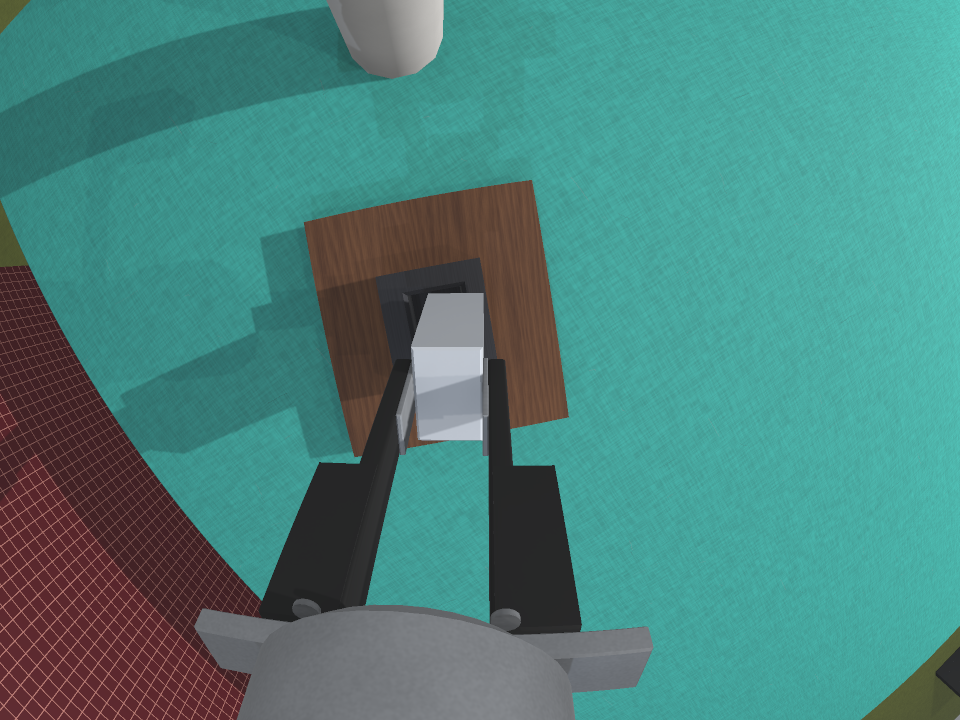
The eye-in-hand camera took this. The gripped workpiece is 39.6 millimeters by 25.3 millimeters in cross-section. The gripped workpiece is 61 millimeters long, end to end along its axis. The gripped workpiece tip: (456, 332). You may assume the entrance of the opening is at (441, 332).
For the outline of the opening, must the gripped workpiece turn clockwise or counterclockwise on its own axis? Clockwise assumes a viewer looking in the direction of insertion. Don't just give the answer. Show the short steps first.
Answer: Across its leading end, its midline runs from (432, 332) to (481, 332)
Matched to the opening, that would run from (432, 336) to (481, 328)
So it's rolled about 9° clockwise
So: counterclockwise

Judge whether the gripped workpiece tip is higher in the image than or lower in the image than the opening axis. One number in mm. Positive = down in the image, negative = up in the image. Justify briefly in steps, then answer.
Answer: Leading end at (456, 332), opening at (441, 332)
Gap along the axis ≈ 6.1 mm
Pushed straight in, it lands at (456, 330)
Its miss has a component of 1.4 px up in the image
Scale that way ≈ 2.05 px/mm
Offset = 1.4 / 2.05 = 0.7 mm
So: -0.7

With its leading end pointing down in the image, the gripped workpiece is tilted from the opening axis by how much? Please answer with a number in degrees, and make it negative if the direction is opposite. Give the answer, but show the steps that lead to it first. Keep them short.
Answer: Leading end at (456, 332)
50 mm back along its center line: (450, 382)
If it were straight, that would be at (460, 349)
The difference has a component of 34.0 px down in the image
At about 2.58 px/mm, that's 34.0 / 2.58 = 13.2 mm
Its rear end leans asin(13.2 / 50) = 15° that way, so its leading end points up in the image
So: -15

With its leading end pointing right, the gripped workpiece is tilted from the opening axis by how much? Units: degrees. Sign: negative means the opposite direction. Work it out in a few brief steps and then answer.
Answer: Leading end at (456, 332)
50 mm back along its center line: (450, 382)
If it were straight, that would be at (460, 349)
The difference has a component of 10.9 px left
At about 2.63 px/mm, that's 10.9 / 2.63 = 4.1 mm
Its rear end leans asin(4.1 / 50) = 5° that way, so its leading end points right
So: 5
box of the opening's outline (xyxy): [407, 286, 475, 377]
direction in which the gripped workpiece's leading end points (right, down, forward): [0.00, -0.44, 0.90]
